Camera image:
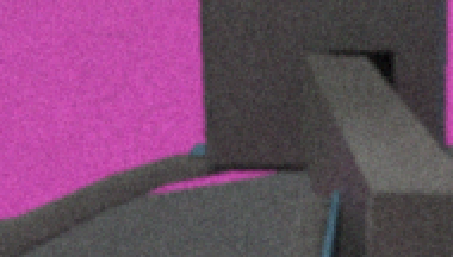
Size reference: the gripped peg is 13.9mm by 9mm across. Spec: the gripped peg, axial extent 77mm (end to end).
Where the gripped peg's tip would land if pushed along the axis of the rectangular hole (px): (332, 100)
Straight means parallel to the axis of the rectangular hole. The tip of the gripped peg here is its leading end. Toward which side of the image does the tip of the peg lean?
Left
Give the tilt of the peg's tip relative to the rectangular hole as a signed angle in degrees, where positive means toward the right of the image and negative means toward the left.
-9°
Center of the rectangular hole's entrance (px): (362, 99)
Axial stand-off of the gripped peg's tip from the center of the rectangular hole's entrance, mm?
Can't tell exactly when looking along the axis: about 0 to 9 mm. A side view would settle it.
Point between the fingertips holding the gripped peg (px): (397, 216)
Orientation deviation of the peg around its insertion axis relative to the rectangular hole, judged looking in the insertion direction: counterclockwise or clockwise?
clockwise
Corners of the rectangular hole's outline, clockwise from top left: (330, 53), (393, 52), (393, 145), (332, 145)
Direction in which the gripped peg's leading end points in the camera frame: [-0.15, -0.18, 0.97]
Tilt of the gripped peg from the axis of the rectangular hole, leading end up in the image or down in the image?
Down
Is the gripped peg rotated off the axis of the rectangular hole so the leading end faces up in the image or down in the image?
Down
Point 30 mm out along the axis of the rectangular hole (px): (354, 150)
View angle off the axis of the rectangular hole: 12 deg
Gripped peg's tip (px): (332, 101)
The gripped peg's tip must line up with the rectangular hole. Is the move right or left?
Right
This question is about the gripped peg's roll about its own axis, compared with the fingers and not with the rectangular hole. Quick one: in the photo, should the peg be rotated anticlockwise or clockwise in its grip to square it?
It should be rotated anticlockwise in its grip.
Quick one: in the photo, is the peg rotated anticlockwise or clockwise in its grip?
It's rotated clockwise in its grip.
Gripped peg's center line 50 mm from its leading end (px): (376, 187)
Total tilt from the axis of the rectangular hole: 9 deg
